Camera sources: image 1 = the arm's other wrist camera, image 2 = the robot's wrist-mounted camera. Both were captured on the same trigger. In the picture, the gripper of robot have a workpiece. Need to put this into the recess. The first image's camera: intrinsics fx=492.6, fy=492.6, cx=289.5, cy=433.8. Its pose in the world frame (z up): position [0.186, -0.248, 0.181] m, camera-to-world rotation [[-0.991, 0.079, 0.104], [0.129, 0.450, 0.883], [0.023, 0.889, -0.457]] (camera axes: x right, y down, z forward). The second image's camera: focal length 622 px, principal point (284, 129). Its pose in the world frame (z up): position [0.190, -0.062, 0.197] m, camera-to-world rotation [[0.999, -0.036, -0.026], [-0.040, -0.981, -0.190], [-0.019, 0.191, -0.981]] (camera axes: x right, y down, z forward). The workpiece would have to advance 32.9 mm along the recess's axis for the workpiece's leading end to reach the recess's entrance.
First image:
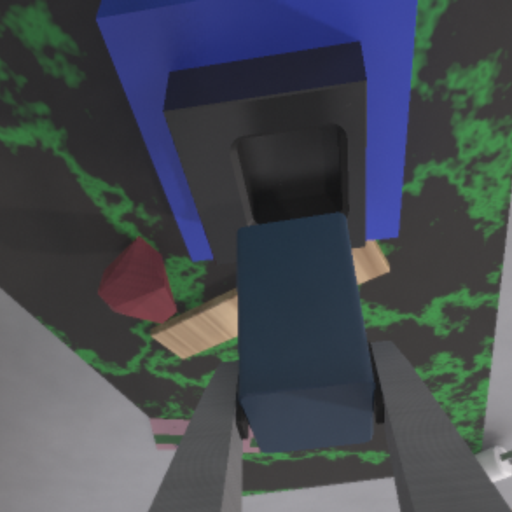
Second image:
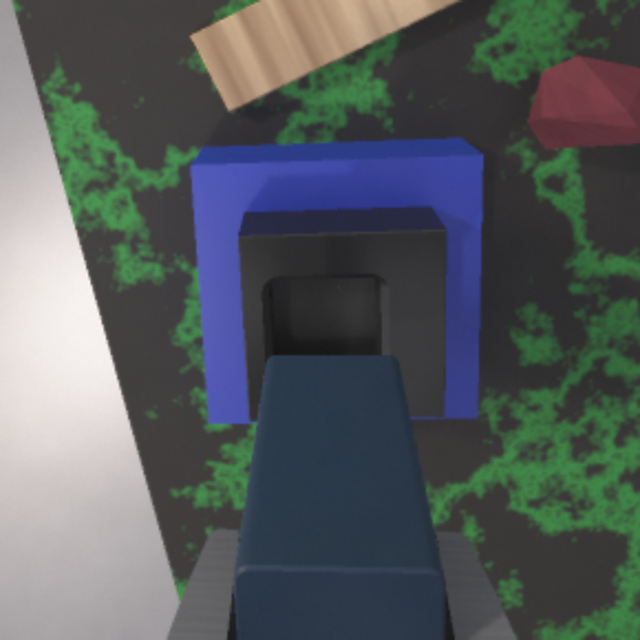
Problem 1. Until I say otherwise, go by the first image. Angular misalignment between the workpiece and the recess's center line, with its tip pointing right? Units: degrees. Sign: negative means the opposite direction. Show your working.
Tip at (296, 261)
50 mm back along its center line: (310, 418)
If it were straight, that would be at (302, 420)
The difference has a component of 8.5 px right
At about 4.36 px/mm, that's 8.5 / 4.36 = 1.9 mm
Its tail end leans asin(1.9 / 50) = 2° that way, so its tip points left
=> -2
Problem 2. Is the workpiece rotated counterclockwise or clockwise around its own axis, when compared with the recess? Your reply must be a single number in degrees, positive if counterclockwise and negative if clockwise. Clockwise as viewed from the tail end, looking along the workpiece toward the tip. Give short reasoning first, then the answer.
Across its tip, its midline runs from (247, 269) to (345, 254)
Matched to the recess, that would run from (247, 269) to (345, 254)
So it's rolled about 0°
=> 0
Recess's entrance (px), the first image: (293, 184)
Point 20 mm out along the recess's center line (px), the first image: (294, 229)
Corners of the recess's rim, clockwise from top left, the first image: (234, 144), (339, 129), (343, 219), (254, 230)
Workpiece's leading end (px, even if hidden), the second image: (333, 413)
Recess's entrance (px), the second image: (326, 333)
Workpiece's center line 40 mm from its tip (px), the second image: (338, 582)
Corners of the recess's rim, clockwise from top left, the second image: (268, 283), (381, 280), (383, 382), (273, 385)
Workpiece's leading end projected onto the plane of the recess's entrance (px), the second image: (326, 334)
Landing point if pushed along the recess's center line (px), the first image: (293, 183)
